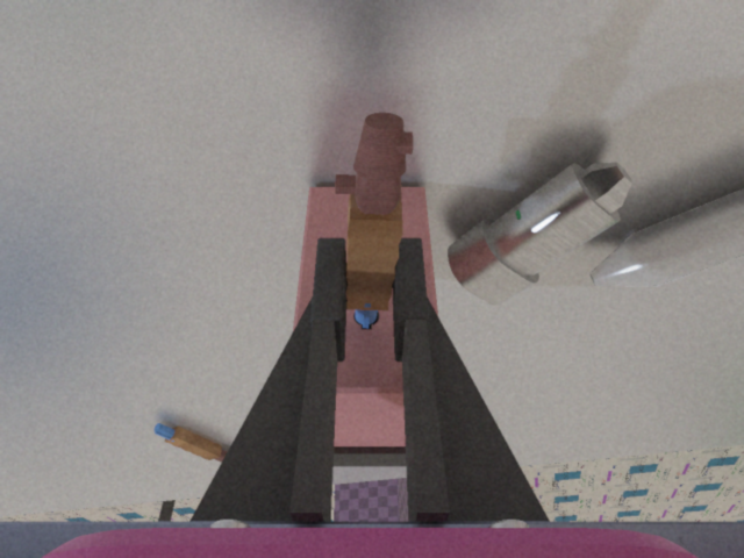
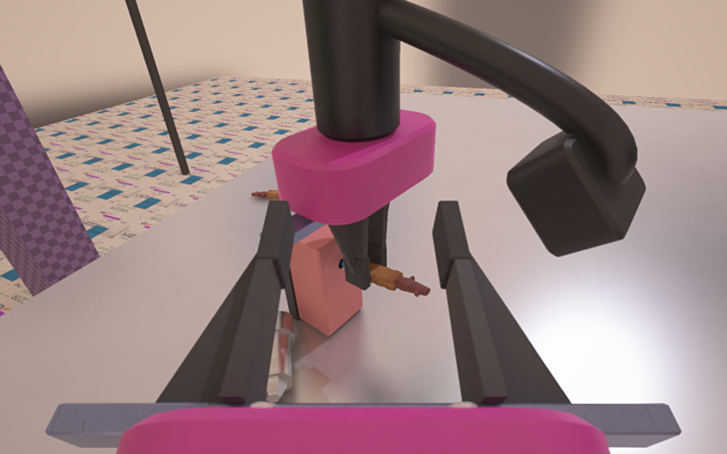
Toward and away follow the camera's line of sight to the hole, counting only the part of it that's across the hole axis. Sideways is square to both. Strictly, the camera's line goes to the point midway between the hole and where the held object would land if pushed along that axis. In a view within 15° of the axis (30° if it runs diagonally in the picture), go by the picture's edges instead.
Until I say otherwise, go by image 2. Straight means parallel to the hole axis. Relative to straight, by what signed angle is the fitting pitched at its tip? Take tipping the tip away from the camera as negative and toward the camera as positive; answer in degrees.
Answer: -10°

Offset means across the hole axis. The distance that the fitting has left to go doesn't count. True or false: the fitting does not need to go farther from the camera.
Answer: False

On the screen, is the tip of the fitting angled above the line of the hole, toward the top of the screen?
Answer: No

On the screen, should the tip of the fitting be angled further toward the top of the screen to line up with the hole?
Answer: Yes

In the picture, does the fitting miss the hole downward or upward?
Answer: It misses upward in the picture.

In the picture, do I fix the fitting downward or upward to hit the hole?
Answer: Fix it downward in the picture.

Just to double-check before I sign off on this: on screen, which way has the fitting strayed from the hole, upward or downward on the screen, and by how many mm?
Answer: Upward, 1.5 mm
